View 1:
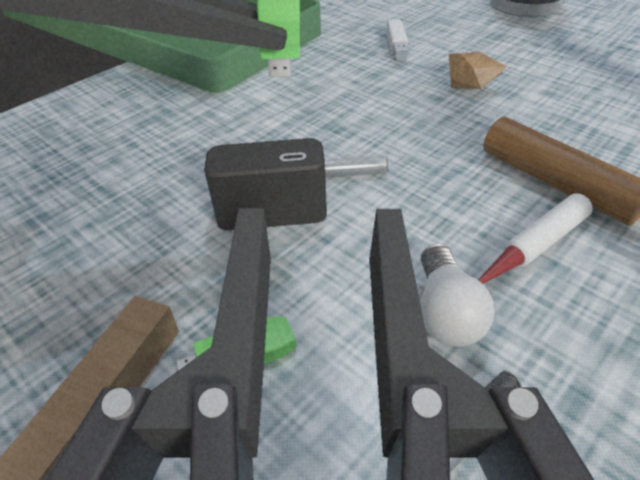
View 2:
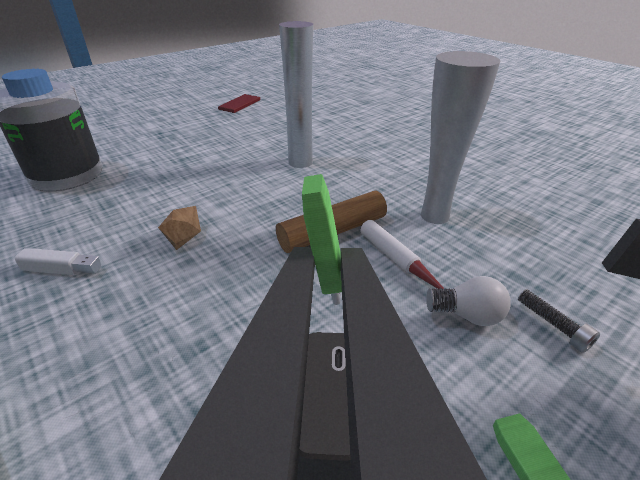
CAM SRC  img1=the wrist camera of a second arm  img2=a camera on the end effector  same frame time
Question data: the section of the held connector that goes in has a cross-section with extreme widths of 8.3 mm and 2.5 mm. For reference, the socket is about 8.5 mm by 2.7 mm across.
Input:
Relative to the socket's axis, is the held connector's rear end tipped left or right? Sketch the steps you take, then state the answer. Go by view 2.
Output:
Bottom at [336, 296]
30 mm back along its center line: [319, 215]
If it were straight, that would be at [339, 218]
The difference has a component of 20.6 px left
At about 3.61 px/mm, that's 20.6 / 3.61 = 5.7 mm
Its rear end leans asin(5.7 / 30) = 11° that way, so its bottom points right
Final answer: Left
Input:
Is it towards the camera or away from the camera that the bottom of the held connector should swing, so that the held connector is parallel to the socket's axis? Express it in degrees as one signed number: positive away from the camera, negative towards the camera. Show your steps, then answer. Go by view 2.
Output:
If it were straight, the held connector would be seen about 45° from end-on
It's seen about 50° from end-on
Its rear end leans 50 - 45 = 5° away from the camera, so its bottom points towards the camera
Final answer: 5
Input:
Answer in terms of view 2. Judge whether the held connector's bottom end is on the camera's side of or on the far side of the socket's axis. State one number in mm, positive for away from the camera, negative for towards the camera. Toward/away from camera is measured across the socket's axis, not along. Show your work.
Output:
View 2: bottom at [336, 296], socket at [338, 358]
View 1: bottom at [280, 76], socket at [292, 156]
Let g be the gap along the axis, d the offset away from view 2's camera, and s the offset to the right in view 2
s ≈ -1.5 mm
In view 2 it looks 18.9 mm out along the axis: 0.59 g + 0.8 d + 0.01 s = 18.9
In view 1 it looks 29.3 mm out along the axis: 0.82 g - 0.01 d - 0.57 s = 29.3
Solving: g = 34.7 mm, d = -1.9 mm
Final answer: -1.9
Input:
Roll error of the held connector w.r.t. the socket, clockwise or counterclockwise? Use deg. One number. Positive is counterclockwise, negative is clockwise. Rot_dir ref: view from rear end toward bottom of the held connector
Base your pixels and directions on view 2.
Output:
2
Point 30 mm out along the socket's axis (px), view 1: [286, 89]
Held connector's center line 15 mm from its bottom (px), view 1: [279, 33]
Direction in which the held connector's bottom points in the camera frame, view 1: [-0.02, 0.84, 0.54]
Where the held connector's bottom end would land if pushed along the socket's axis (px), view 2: [334, 362]
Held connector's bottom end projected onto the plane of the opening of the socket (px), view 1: [287, 155]
